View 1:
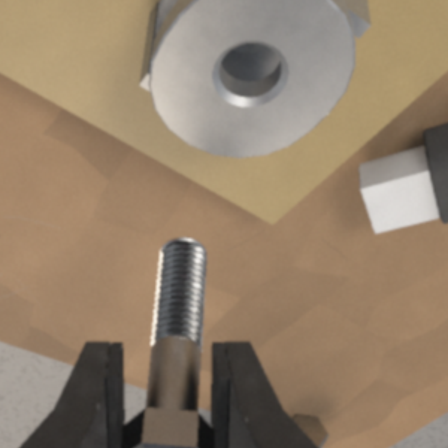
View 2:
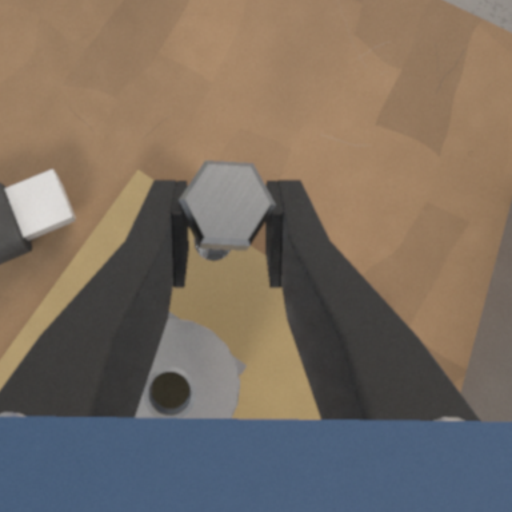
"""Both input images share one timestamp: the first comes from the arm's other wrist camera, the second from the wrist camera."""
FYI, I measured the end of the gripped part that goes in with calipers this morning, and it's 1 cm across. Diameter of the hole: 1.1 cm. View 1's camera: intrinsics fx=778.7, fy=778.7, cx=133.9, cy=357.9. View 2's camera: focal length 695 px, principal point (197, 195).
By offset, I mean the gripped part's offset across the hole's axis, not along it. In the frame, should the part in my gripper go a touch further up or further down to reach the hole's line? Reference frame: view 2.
down

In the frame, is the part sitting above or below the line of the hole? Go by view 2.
Above

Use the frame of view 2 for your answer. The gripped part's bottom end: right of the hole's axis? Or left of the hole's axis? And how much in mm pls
right, 10.9 mm

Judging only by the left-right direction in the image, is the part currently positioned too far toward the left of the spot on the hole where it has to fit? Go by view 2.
No

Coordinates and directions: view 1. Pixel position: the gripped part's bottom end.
(183, 252)

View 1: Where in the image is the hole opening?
(250, 75)

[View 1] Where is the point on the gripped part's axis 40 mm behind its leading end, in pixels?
(171, 414)

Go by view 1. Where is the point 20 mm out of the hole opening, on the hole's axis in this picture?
(249, 150)

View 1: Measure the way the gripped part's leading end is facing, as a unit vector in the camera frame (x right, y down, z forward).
[0.09, -0.81, 0.58]

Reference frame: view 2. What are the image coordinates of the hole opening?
(169, 393)

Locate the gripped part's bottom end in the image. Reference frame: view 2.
(213, 242)

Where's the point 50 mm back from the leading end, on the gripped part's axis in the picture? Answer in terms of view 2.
(227, 203)

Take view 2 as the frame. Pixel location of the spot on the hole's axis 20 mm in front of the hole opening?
(168, 399)

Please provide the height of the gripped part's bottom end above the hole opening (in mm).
7.6 mm

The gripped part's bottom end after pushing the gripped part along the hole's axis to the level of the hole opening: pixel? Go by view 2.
(211, 246)

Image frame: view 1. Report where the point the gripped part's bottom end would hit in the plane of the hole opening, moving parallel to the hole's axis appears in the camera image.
(185, 226)

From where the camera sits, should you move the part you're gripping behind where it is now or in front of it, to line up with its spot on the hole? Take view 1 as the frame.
In front
